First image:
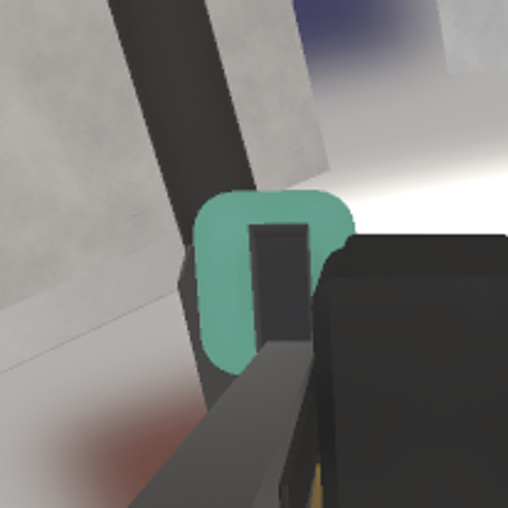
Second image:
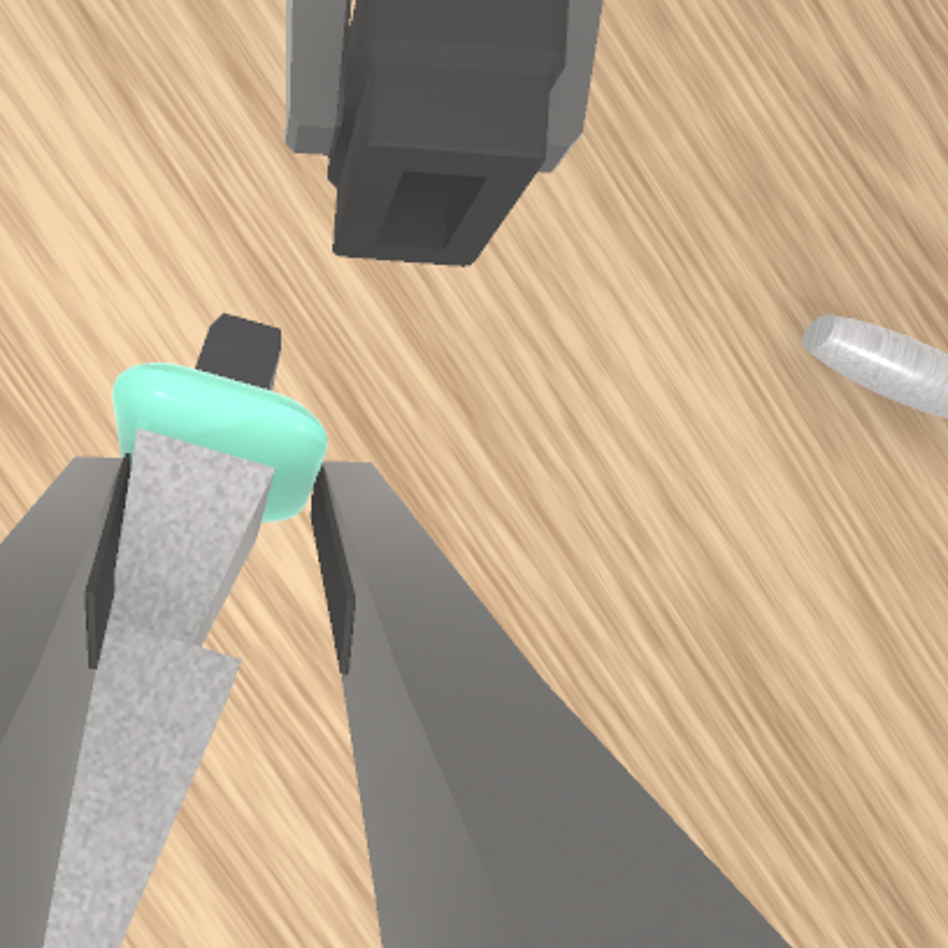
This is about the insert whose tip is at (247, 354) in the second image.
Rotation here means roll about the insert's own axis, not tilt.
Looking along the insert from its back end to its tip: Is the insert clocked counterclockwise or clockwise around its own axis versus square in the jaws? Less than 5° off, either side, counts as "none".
none
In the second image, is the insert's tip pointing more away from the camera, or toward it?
Away
